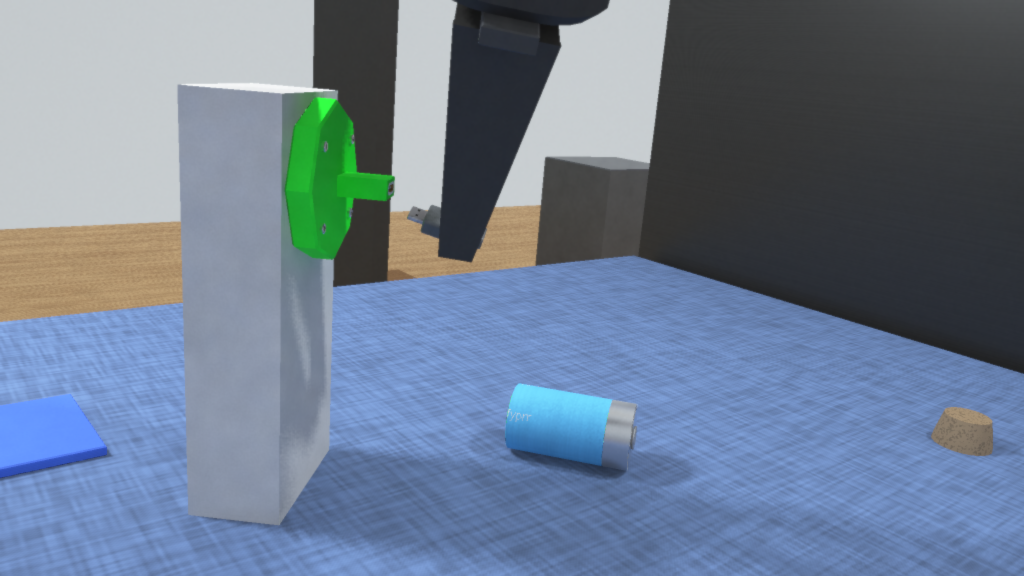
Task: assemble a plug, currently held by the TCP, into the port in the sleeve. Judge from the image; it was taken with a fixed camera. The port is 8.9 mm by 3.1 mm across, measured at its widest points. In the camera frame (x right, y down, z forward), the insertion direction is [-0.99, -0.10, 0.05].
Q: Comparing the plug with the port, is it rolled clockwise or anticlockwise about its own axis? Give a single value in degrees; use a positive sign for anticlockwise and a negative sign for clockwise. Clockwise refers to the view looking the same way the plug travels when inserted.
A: 25

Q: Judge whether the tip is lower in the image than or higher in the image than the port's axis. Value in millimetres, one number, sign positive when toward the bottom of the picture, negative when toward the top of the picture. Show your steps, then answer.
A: Tip at (409, 212), port at (390, 188)
Gap along the axis ≈ 8.3 mm
Pushed straight in, it lands at (389, 210)
Its miss has a component of 22.2 px toward the bottom of the picture
Scale that way ≈ 2.43 px/mm
Offset = 22.2 / 2.43 = 9.1 mm
Answer: 9.1

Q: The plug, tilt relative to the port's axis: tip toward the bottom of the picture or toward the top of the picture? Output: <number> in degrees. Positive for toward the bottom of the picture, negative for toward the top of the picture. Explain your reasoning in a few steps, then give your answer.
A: Tip at (409, 212)
30 mm back along its center line: (477, 236)
If it were straight, that would be at (481, 219)
The difference has a component of 18.1 px toward the bottom of the picture
At about 2.42 px/mm, that's 18.1 / 2.42 = 7.5 mm
Its tail end leans asin(7.5 / 30) = 14° that way, so its tip points toward the top of the picture
Answer: -14
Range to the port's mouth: 33.9 cm
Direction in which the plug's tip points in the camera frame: [-0.94, -0.34, -0.04]
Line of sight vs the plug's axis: 84°
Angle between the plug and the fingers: 95°
